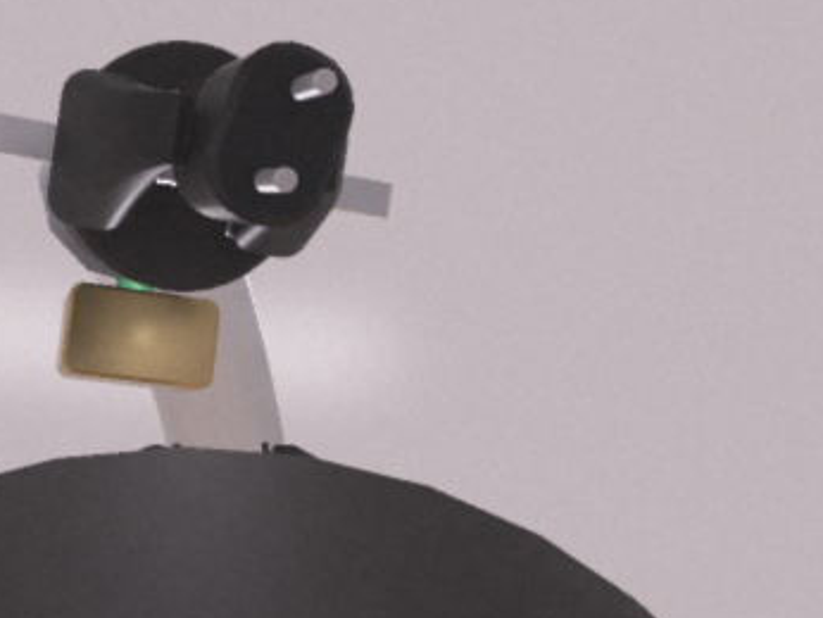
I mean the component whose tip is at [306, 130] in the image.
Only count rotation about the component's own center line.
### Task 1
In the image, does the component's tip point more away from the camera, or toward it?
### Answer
toward
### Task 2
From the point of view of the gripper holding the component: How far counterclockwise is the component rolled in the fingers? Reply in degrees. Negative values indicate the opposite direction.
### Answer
13
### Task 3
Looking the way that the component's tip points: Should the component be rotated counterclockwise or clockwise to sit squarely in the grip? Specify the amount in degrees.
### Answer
13 degrees clockwise
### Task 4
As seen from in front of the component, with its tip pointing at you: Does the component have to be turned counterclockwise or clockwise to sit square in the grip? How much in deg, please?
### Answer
13 degrees counterclockwise
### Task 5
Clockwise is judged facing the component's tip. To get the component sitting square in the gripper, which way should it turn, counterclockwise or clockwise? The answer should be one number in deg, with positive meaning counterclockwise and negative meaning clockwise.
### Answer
13
